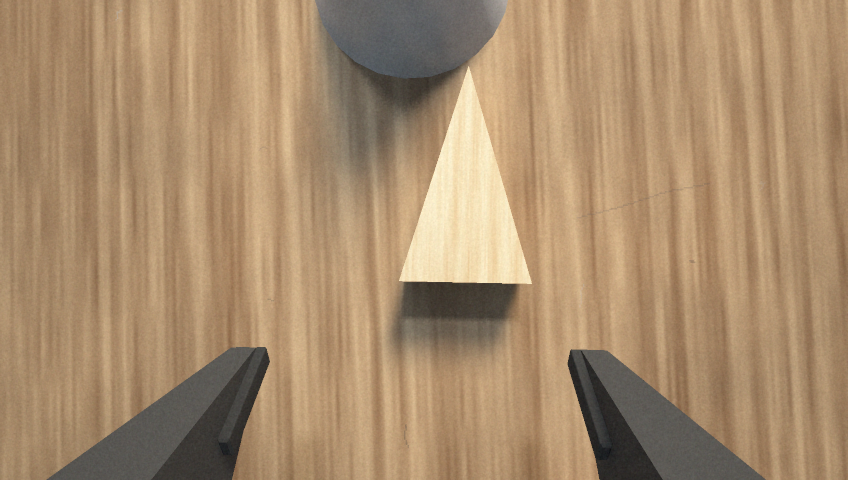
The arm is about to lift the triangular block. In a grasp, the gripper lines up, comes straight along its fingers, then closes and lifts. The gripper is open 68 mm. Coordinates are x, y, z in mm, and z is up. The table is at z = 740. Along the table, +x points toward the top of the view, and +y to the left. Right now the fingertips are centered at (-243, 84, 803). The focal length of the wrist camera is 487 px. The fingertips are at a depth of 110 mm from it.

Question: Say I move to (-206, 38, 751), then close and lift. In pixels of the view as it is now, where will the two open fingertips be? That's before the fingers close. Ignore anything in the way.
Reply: (459, 210) and (665, 210)

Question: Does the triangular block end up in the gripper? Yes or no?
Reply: No

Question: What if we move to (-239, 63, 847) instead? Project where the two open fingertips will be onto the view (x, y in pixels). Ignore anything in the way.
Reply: (312, 387) and (816, 392)

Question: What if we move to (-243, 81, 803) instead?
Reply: (281, 353) and (581, 355)

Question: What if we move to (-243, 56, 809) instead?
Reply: (389, 359) and (709, 361)

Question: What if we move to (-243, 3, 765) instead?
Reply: (578, 330) and (806, 331)

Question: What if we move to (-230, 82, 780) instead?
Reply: (304, 289) and (551, 290)

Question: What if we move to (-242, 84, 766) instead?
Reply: (310, 326) and (534, 328)
